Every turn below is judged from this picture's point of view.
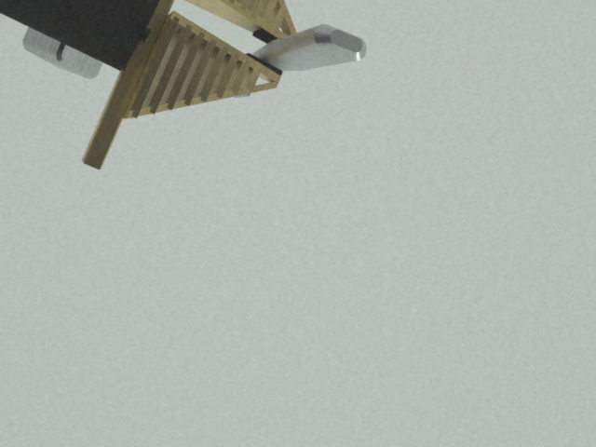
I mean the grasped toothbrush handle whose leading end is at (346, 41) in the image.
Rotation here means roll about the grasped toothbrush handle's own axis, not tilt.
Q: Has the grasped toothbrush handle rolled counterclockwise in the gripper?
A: yes
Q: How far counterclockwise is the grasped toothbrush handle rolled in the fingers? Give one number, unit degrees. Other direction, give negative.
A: 7.9
